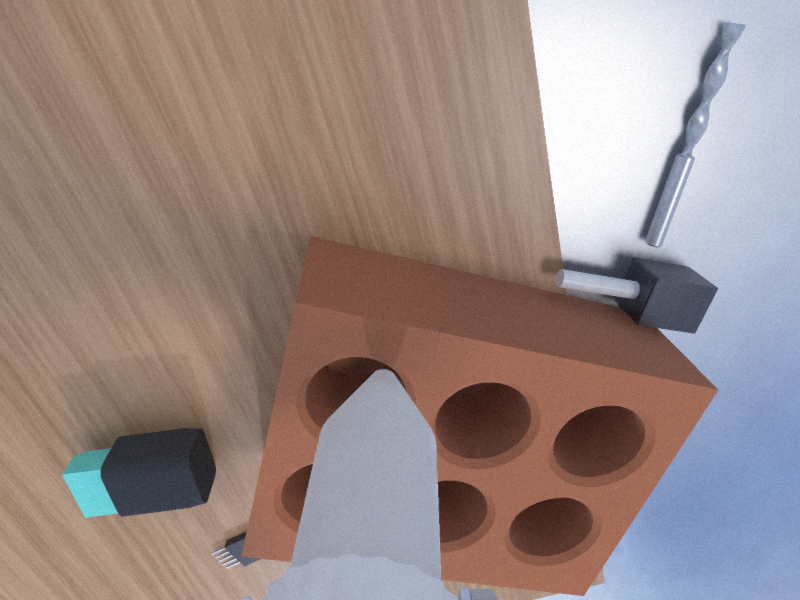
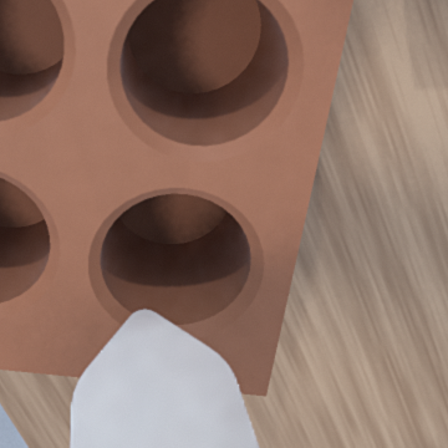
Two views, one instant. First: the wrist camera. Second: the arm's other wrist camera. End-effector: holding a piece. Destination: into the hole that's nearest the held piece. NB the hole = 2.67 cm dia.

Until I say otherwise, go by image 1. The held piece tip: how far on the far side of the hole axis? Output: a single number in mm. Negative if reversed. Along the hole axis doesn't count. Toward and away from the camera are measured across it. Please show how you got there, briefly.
Image 1: leading end at (383, 379), hole at (356, 404)
Image 2: leading end at (144, 324), hole at (175, 267)
Let g be the gap along the axis, d the offset away from image 1's camera, and s the offset to the right in image 1
s ≈ 7.1 mm
In image 1 it looks -6.1 mm out along the axis: 0.62 g + 0.79 d - 0.03 s = -6.1
In image 2 it looks 9.6 mm out along the axis: 0.52 g - 0.85 d + 0.09 s = 9.6
Solving: g = 2.2 mm, d = -9.2 mm
=> -9.2
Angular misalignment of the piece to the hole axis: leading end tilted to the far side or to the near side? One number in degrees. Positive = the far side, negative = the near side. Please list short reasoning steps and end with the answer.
If it were straight, the piece would be seen about 36° from end-on
It's seen about 39° from end-on
Its rear end leans 39 - 36 = 3° to the far side, so its leading end points to the near side
=> -3
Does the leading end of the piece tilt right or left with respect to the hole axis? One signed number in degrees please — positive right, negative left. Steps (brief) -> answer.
Leading end at (383, 379)
50 mm back along its center line: (366, 568)
If it were straight, that would be at (397, 557)
The difference has a component of 31.4 px left
At about 6.05 px/mm, that's 31.4 / 6.05 = 5.2 mm
Its rear end leans asin(5.2 / 50) = 6° that way, so its leading end points right
=> 6
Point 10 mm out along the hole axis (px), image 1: (356, 430)
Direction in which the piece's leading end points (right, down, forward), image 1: [0.03, -0.50, 0.86]
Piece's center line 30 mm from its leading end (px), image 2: (162, 446)
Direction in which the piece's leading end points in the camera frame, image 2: [-0.08, -0.29, 0.95]
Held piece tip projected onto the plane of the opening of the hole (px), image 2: (144, 317)
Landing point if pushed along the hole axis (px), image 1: (383, 373)
